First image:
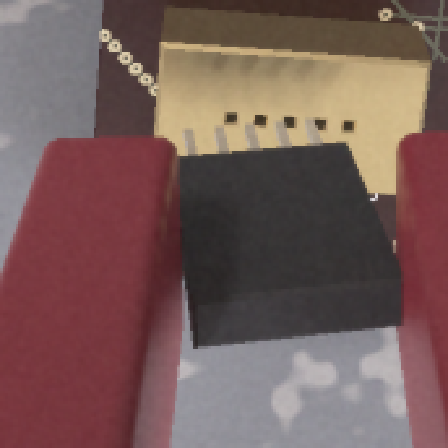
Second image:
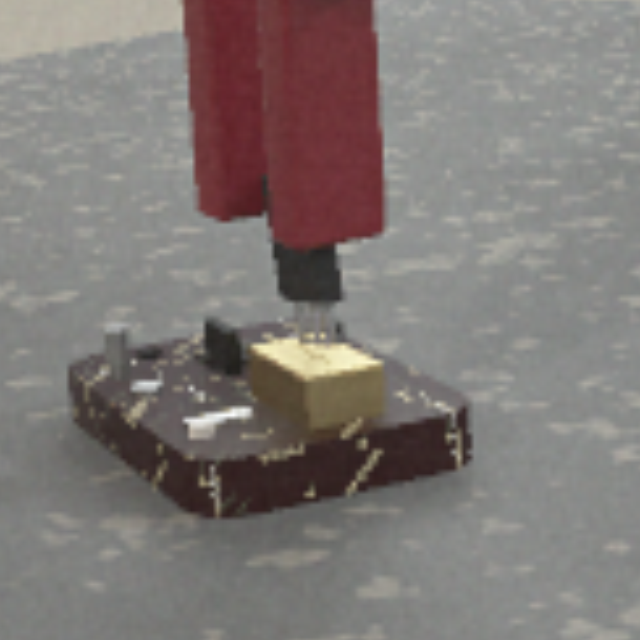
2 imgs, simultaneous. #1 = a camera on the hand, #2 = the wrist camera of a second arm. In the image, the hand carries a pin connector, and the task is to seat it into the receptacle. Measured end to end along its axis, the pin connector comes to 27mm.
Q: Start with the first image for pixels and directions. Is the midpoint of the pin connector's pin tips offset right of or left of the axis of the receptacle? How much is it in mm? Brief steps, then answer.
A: Tip at [249, 128], receptacle at [289, 123]
Gap along the axis ≈ 2.3 mm
Pushed straight in, it lands at [248, 115]
Its miss has a component of 40.6 px left
Scale that way ≈ 11.7 px/mm
Offset = 40.6 / 11.7 = 3.5 mm
Answer: left, 3.5 mm
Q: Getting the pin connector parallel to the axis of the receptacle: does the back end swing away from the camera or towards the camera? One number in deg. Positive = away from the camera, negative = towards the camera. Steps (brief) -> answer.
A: Tip at [249, 128]
20 mm back along its center line: [284, 258]
If it were straight, that would be at [252, 268]
The difference has a component of 6.7 px towards the camera
At about 12.87 px/mm, that's 6.7 / 12.87 = 0.5 mm
Its back end leans asin(0.5 / 20) = 1° that way, so its tip points away from the camera
Answer: +1
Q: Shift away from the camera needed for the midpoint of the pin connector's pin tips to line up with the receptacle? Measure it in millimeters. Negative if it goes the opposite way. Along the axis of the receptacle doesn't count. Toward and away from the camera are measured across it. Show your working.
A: The first image: tip at [249, 128], receptacle at [289, 123]
The second image: tip at [319, 345], receptacle at [313, 354]
Let g be the gap along the axis, d the offset away from the first image's camera, and s the offset to the right in the first image
s ≈ -3.5 mm
In the first image it looks 0.1 mm out along the axis: 0.47 g + 0.88 d + 0.03 s = 0.1
In the second image it looks 1.3 mm out along the axis: 0.96 g + 0.14 d + 0.23 s = 1.3
Solving: g = 2.3 mm, d = -1.0 mm
Answer: +1.0
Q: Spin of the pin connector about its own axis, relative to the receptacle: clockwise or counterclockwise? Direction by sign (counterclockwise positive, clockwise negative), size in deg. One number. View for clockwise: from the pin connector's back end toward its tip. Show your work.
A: Across its tip, its midline runs from [183, 133] to [313, 122]
Matched to the receptacle, that would run from [183, 126] to [313, 129]
So it's rolled about 6° counterclockwise
Answer: +6
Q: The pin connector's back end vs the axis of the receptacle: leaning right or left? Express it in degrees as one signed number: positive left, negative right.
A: -6
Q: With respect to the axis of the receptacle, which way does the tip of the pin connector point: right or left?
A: left
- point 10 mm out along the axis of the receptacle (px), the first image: [295, 184]
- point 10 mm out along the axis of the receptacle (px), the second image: [308, 291]
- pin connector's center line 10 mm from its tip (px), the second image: [308, 281]
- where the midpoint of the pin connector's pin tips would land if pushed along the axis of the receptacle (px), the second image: [320, 360]
